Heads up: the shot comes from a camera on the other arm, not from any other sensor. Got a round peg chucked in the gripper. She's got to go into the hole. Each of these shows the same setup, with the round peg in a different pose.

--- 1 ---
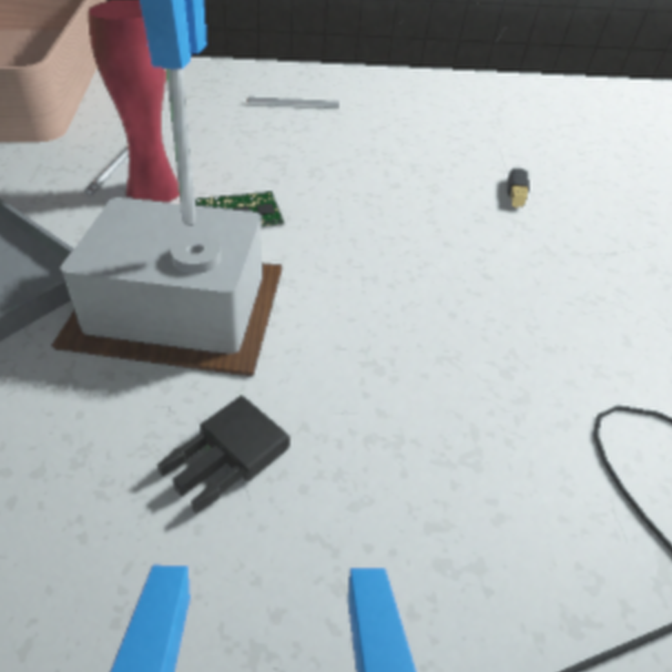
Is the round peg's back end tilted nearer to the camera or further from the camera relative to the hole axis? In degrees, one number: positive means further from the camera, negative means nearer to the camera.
2
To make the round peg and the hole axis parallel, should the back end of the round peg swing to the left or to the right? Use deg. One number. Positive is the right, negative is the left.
-1
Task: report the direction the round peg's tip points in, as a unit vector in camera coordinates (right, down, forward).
[-0.03, 0.74, 0.68]
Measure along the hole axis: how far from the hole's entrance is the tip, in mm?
9.2 mm

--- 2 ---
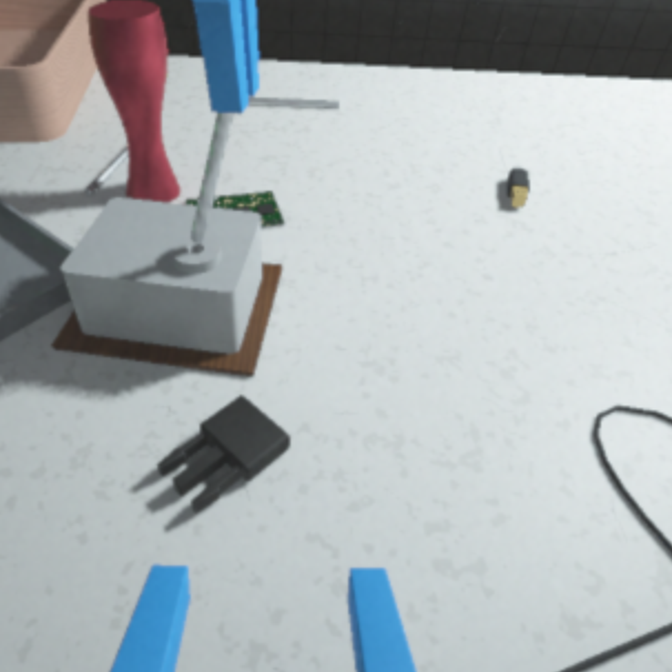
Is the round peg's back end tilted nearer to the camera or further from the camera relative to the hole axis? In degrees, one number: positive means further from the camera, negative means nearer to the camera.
-8
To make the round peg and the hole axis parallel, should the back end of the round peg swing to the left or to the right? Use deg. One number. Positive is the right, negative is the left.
-15
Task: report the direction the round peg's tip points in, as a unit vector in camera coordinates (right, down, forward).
[-0.29, 0.61, 0.73]
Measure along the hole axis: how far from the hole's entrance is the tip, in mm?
2.7 mm

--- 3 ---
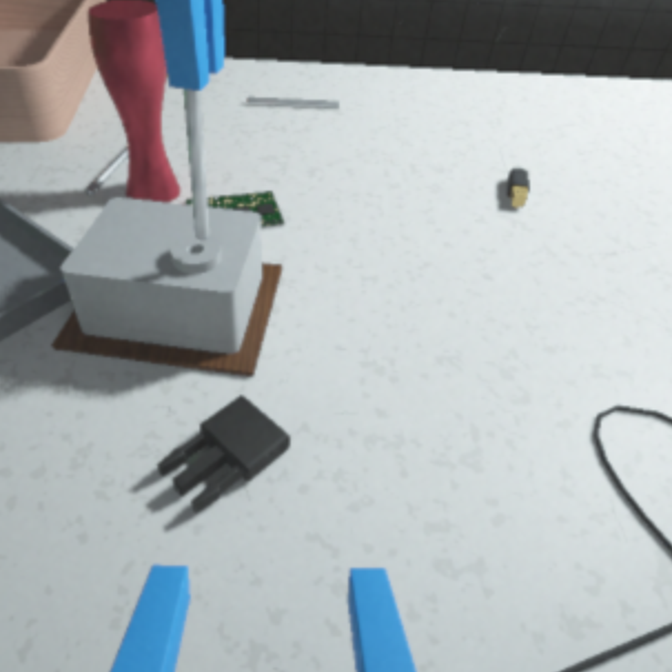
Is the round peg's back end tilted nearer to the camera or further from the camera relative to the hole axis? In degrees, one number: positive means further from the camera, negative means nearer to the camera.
-2
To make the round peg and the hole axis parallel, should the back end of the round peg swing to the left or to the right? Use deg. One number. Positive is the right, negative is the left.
-1
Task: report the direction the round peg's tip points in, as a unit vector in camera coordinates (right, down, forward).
[-0.05, 0.68, 0.73]
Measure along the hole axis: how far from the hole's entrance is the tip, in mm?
7.4 mm

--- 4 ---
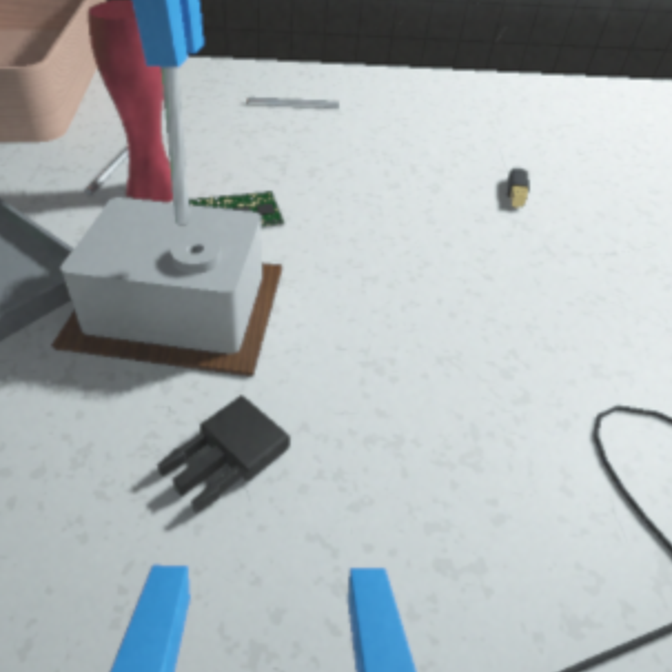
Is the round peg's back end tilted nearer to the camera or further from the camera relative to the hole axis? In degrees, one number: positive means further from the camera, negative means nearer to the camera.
-2
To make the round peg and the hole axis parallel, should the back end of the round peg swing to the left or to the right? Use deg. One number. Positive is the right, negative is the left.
-2
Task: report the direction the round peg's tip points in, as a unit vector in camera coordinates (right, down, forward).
[-0.07, 0.69, 0.72]
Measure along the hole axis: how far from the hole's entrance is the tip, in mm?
12.6 mm

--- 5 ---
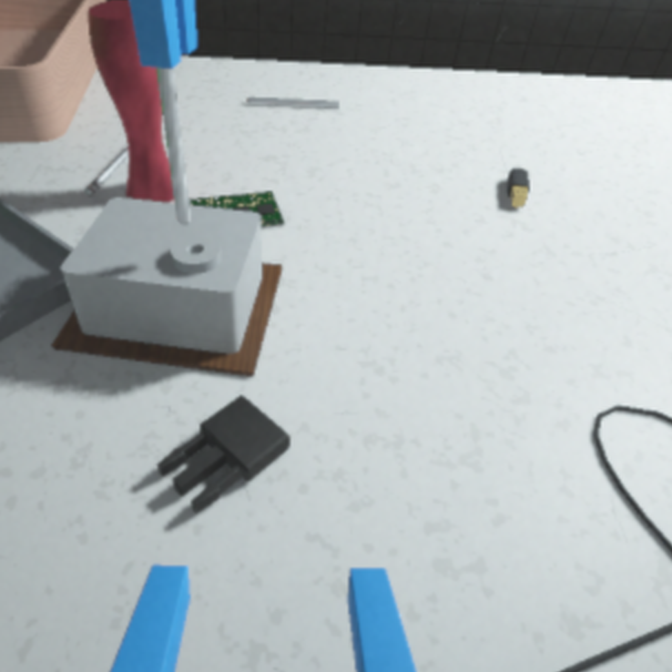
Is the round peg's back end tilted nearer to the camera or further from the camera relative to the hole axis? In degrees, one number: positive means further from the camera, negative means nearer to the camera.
0
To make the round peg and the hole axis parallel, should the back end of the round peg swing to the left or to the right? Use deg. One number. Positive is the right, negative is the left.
0
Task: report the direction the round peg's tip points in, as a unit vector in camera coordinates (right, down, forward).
[-0.02, 0.71, 0.71]
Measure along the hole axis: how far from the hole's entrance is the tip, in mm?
10.4 mm

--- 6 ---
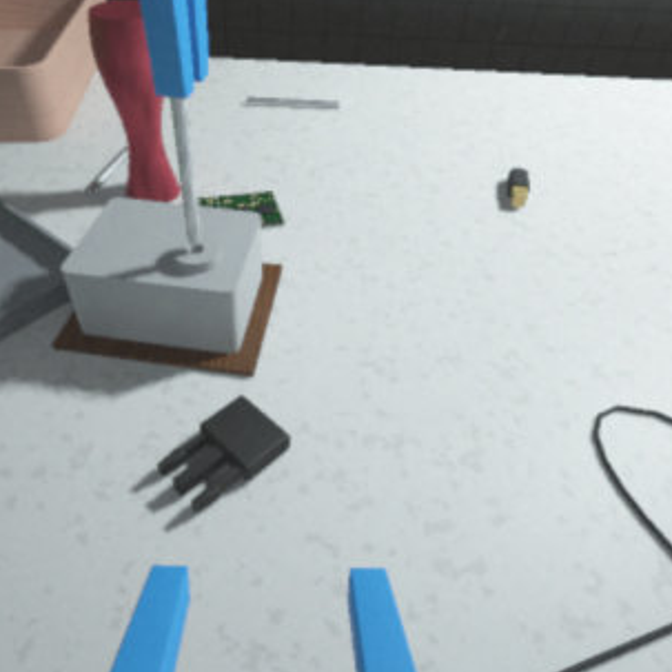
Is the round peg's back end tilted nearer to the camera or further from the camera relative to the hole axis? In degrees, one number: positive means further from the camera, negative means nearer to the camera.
0
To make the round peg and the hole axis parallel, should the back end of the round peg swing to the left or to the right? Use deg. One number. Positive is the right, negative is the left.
0
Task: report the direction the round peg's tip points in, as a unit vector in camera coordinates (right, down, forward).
[-0.02, 0.71, 0.71]
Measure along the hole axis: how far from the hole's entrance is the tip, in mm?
2.3 mm

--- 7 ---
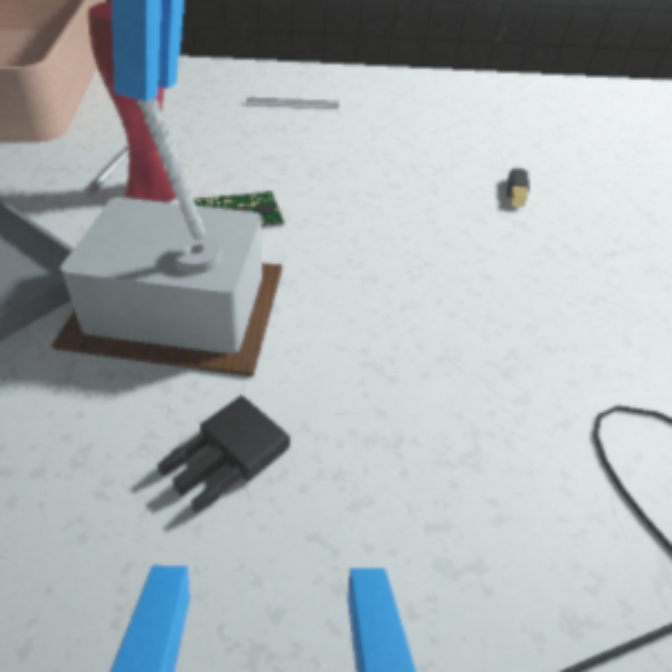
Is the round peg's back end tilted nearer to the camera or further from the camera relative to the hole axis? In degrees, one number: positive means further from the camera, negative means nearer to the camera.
-5
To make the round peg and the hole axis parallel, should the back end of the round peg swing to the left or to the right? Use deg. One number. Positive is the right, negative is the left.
12
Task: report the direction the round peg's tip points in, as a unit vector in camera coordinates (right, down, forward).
[0.16, 0.61, 0.78]
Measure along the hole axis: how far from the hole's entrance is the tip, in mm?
5.2 mm

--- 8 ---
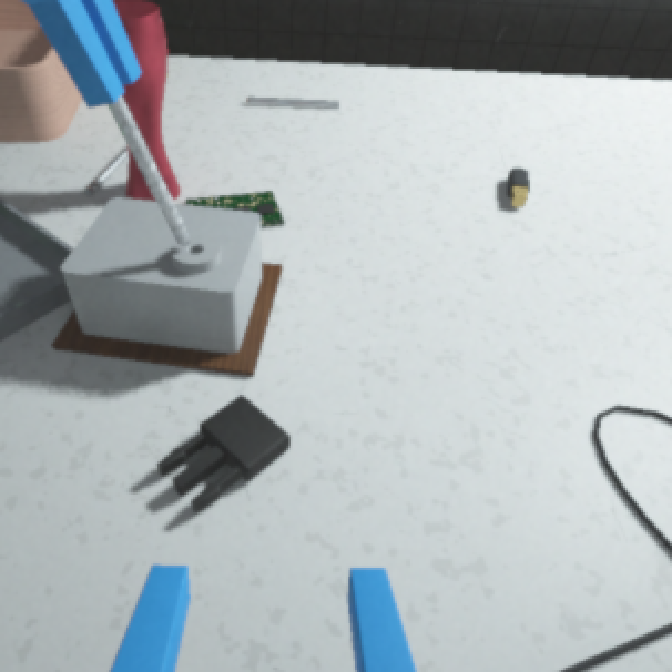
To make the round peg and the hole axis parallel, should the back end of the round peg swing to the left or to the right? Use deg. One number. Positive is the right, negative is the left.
17
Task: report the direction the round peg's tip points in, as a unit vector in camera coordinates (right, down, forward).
[0.27, 0.68, 0.68]
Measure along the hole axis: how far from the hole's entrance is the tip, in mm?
2.2 mm
